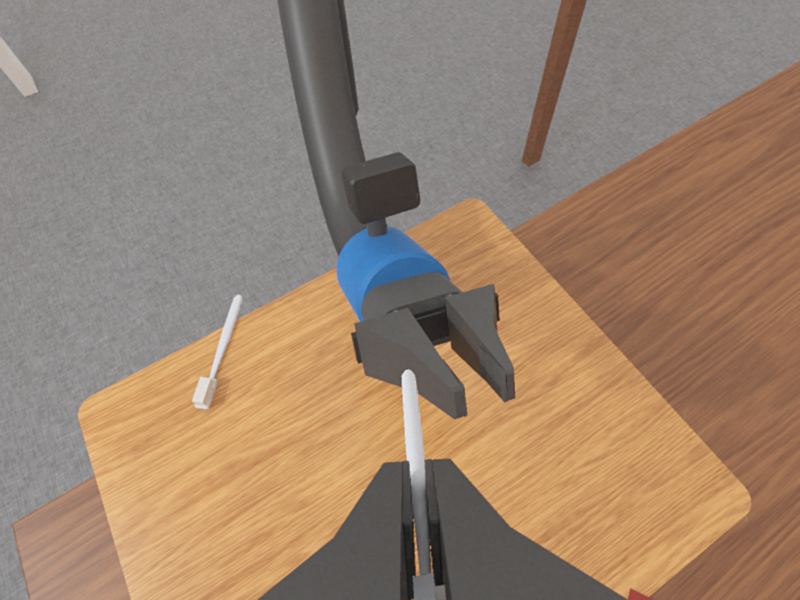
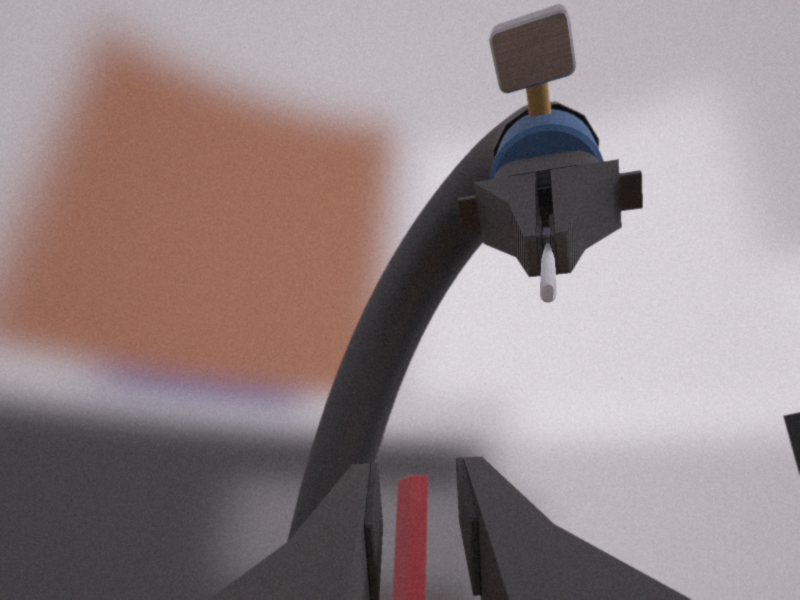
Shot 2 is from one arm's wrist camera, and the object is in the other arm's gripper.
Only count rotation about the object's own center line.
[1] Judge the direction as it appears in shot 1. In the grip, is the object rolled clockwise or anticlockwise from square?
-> Anticlockwise

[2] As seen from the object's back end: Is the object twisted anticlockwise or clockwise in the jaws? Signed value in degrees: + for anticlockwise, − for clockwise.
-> 6

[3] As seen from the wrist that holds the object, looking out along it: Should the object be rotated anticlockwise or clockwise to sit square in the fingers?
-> Clockwise
